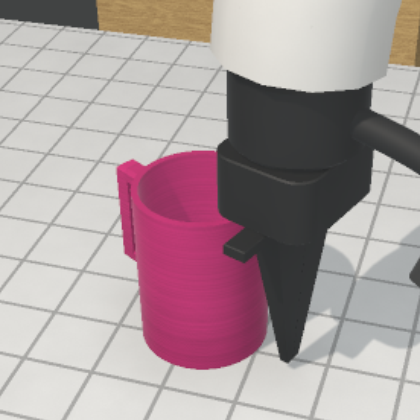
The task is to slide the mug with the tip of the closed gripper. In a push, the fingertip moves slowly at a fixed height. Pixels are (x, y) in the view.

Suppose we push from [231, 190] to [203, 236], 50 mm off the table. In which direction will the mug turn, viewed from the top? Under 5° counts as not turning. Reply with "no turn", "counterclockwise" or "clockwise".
no turn
